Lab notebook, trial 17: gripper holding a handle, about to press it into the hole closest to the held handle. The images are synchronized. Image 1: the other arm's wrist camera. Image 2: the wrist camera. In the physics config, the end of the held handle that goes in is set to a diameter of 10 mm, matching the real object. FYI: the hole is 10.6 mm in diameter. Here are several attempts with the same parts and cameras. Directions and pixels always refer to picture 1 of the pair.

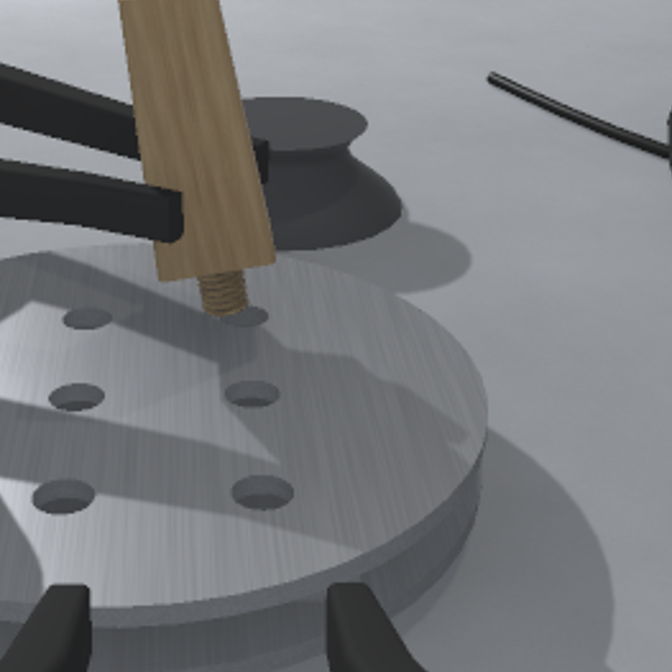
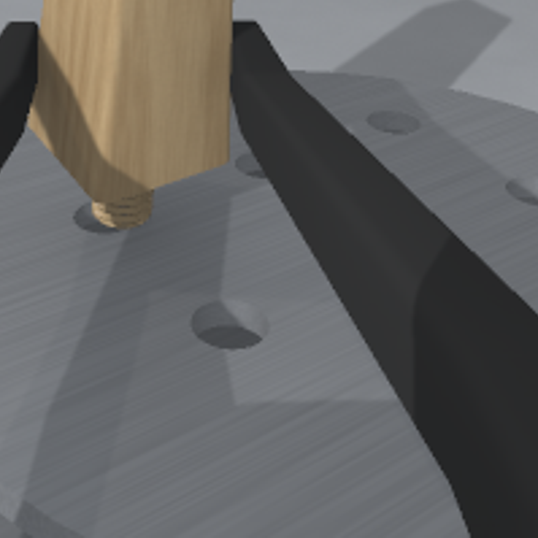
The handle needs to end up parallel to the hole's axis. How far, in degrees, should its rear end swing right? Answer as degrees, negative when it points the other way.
9.5
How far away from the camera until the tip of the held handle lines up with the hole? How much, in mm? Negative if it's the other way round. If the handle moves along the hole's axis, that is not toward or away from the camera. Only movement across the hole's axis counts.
0.9
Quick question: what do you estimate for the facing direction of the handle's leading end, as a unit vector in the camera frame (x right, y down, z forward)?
[0.17, 0.87, 0.46]

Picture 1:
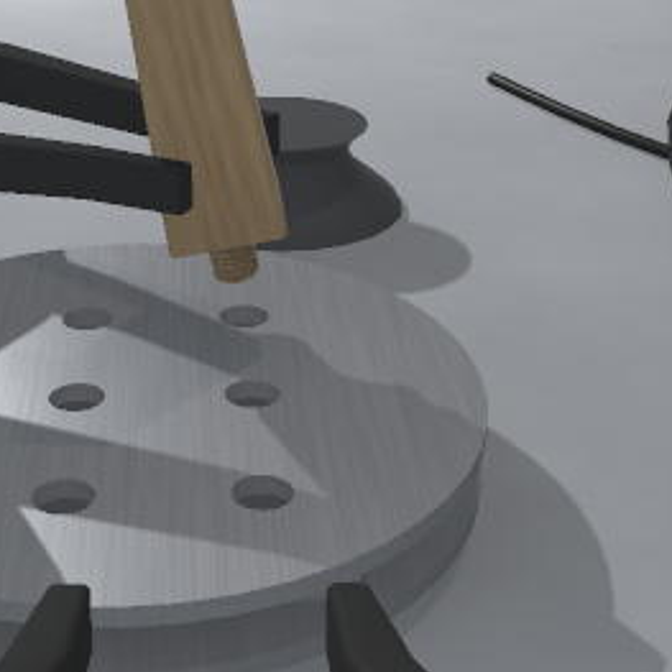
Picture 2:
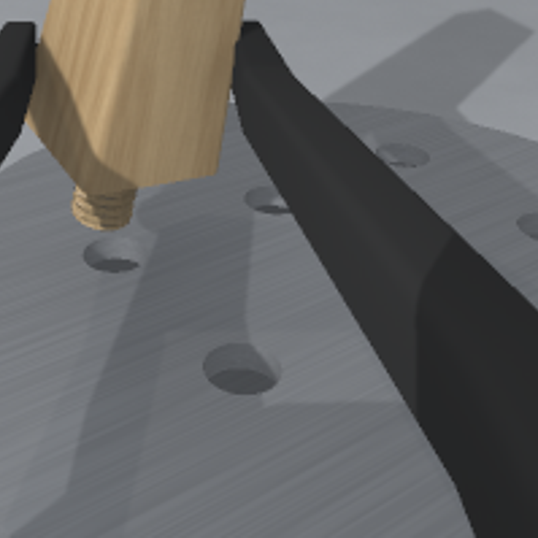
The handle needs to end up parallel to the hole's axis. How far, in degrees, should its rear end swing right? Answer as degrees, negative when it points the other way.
10.4
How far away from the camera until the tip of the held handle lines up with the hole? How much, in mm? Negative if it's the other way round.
-3.4
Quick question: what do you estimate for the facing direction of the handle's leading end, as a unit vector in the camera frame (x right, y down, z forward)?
[0.18, 0.79, 0.58]

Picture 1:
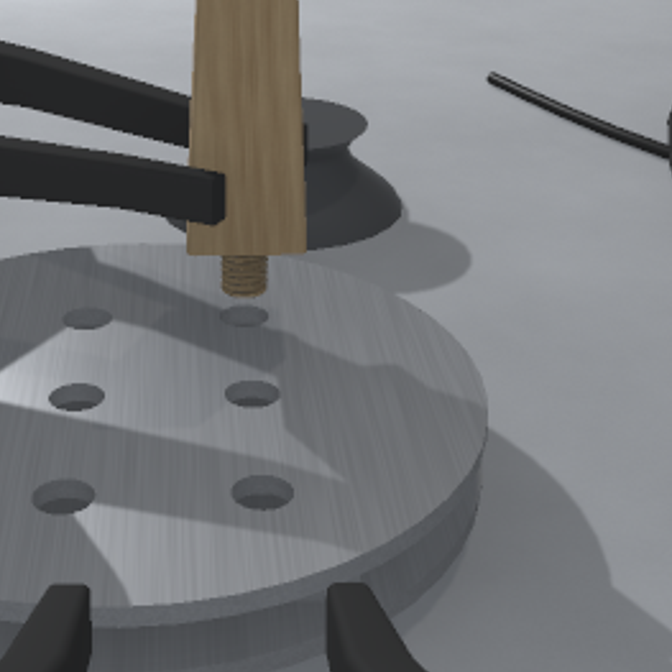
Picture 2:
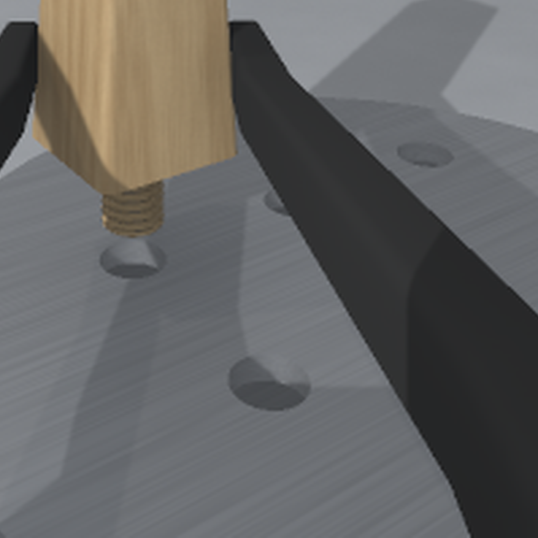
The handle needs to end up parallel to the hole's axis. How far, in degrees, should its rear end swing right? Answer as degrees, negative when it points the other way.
0.0
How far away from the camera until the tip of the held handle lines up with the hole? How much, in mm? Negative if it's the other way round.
0.0
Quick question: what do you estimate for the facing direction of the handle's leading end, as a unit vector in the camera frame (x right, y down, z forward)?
[0.00, 0.88, 0.48]

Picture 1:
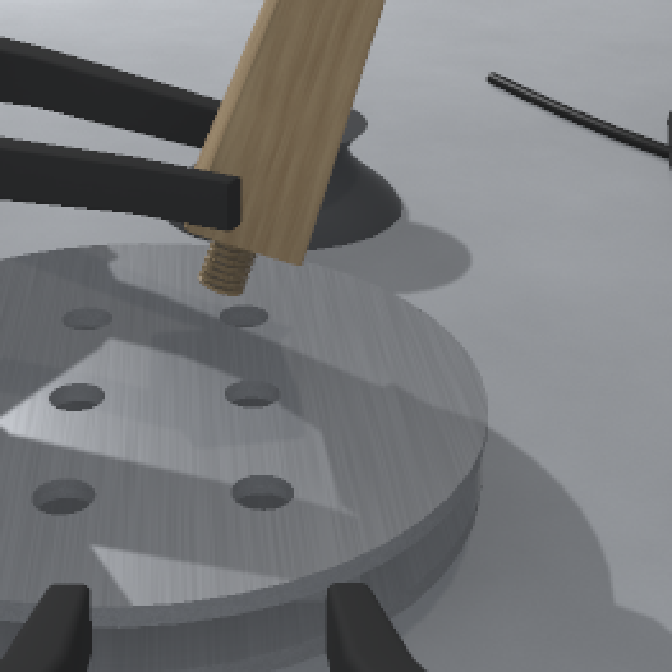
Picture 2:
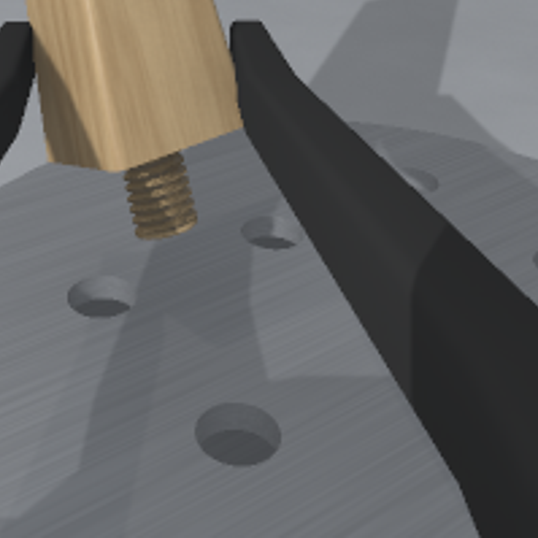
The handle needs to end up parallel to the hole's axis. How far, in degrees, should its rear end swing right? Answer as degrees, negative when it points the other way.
-19.1
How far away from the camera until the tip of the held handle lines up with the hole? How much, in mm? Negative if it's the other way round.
8.4
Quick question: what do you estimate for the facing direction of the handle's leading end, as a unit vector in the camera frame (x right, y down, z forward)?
[-0.33, 0.86, 0.39]
